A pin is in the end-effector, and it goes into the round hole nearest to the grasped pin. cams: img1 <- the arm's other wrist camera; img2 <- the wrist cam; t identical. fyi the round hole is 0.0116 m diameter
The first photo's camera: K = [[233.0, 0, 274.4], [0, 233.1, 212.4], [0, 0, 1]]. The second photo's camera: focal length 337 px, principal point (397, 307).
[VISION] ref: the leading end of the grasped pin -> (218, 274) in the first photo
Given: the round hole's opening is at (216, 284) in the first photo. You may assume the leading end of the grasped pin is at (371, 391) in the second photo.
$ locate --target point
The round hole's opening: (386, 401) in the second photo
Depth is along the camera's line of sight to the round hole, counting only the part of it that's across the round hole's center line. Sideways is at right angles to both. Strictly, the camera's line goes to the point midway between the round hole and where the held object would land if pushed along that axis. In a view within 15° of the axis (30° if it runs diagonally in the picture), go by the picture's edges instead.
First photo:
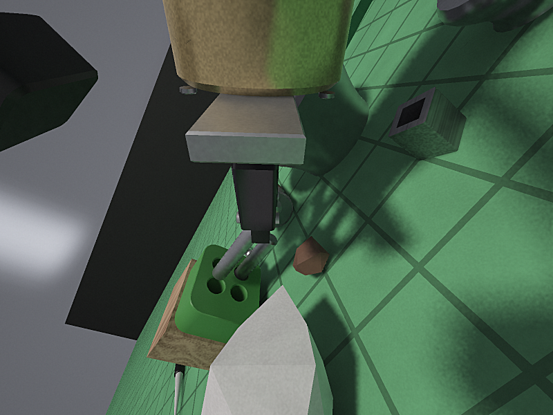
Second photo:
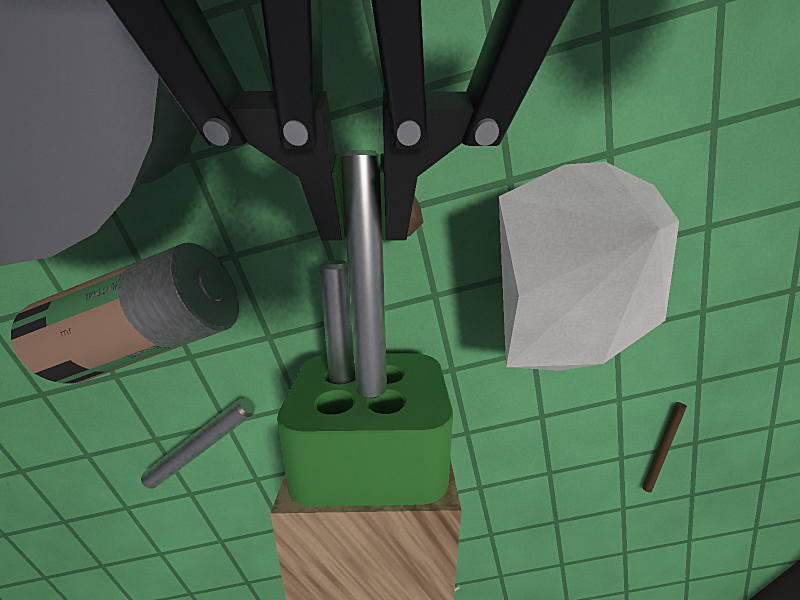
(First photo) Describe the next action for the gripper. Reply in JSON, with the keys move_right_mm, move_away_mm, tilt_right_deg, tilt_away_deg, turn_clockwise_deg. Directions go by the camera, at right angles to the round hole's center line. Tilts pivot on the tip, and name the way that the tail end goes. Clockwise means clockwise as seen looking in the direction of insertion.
{"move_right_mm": 3.1, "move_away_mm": -3.6, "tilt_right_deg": 0, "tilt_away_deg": -1, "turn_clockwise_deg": 0}
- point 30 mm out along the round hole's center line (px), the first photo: (237, 259)
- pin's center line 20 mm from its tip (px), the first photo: (232, 257)
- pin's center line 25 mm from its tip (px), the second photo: (368, 317)
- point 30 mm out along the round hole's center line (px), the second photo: (384, 314)
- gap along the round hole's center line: 4.6 mm
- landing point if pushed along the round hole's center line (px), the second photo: (372, 404)
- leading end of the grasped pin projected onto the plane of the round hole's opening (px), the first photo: (215, 278)
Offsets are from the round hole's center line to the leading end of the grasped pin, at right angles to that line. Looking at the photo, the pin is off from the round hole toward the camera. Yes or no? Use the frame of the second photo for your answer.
Yes
